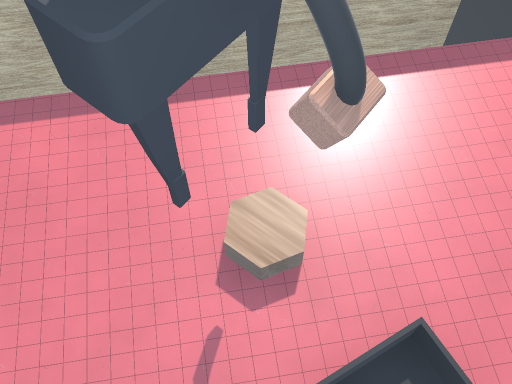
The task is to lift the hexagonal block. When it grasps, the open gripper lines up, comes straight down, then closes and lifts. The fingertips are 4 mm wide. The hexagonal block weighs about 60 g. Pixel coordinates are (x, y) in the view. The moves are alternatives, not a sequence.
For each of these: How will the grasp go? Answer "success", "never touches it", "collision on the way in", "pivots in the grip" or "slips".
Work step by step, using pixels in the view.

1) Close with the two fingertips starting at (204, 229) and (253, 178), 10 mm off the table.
Way in: clear.
Between the pads: nothing. They close 5 mm to the side of it.
Answer: never touches it

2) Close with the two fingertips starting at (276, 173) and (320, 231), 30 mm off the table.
Way in: clear.
Between the pads: nothing. They close 3 mm short of it.
Answer: never touches it
